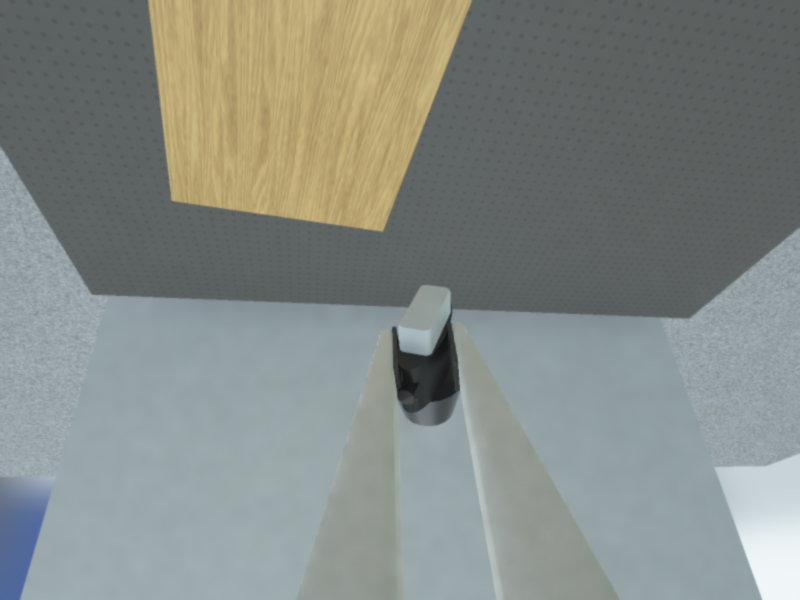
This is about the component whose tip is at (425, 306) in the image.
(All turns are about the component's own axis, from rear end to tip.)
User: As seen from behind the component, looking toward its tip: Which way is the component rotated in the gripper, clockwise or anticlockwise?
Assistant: anticlockwise
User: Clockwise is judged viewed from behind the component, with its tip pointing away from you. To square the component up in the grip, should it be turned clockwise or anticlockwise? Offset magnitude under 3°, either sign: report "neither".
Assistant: clockwise
